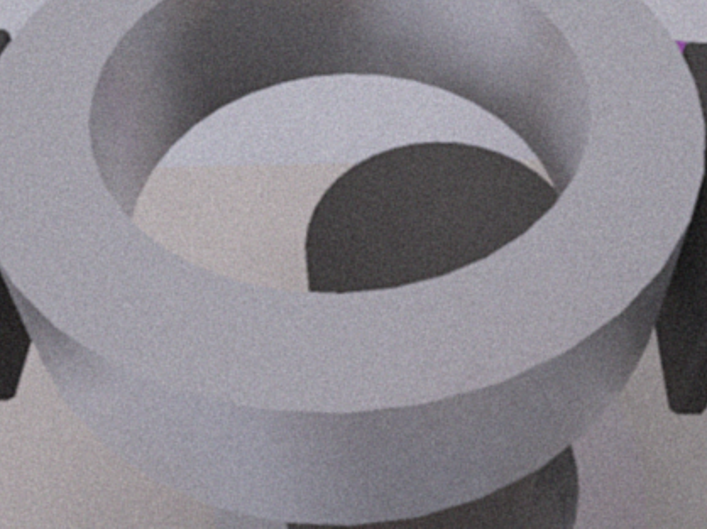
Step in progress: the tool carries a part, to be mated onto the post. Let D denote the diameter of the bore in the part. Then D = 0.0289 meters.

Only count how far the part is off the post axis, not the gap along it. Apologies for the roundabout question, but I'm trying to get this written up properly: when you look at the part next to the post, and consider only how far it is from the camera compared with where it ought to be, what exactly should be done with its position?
Move it farther from the camera
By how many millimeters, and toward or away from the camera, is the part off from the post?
2 mm toward the camera.
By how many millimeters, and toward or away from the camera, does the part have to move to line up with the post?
2 mm away from the camera.
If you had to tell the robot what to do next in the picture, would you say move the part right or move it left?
I'd say move it right.
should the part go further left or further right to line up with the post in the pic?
further right
